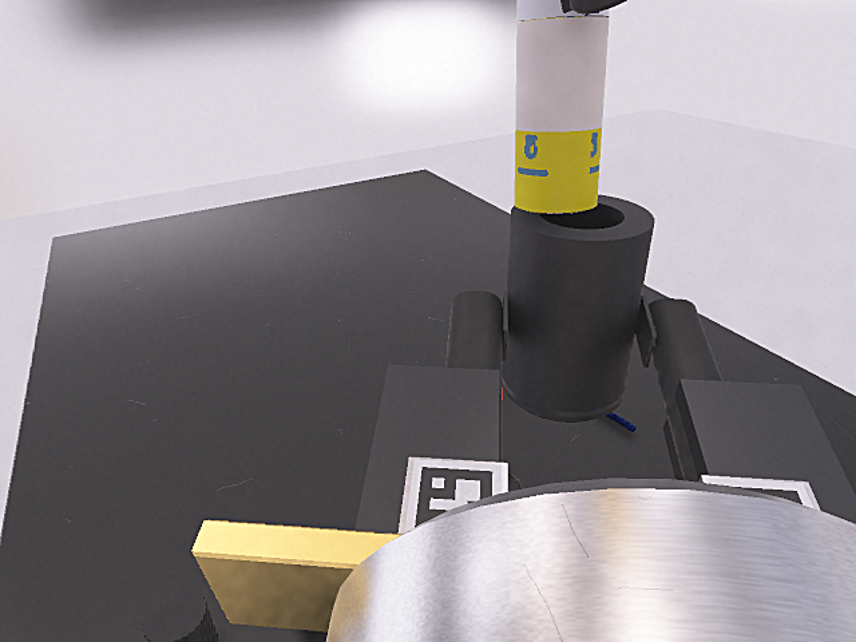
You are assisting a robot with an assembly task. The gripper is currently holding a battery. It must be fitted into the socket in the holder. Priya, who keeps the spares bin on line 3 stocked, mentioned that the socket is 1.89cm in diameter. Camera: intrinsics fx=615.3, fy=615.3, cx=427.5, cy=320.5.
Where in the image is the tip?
(555, 205)
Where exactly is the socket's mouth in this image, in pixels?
(581, 214)
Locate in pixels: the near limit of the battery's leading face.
(553, 214)
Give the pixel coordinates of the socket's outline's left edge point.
(539, 211)
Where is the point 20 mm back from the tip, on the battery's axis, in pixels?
(558, 112)
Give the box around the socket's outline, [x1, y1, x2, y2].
[538, 200, 624, 229]
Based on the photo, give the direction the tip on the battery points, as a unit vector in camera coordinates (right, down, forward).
[0.04, 0.92, 0.38]
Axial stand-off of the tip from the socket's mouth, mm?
1.8 mm
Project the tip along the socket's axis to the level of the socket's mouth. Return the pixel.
(554, 213)
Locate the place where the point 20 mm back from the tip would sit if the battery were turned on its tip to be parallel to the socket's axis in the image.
(563, 113)
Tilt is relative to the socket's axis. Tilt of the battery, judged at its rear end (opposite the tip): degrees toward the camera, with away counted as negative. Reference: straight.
-6°
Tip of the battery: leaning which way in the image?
Right
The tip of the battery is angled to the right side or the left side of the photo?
It is angled to the right side.
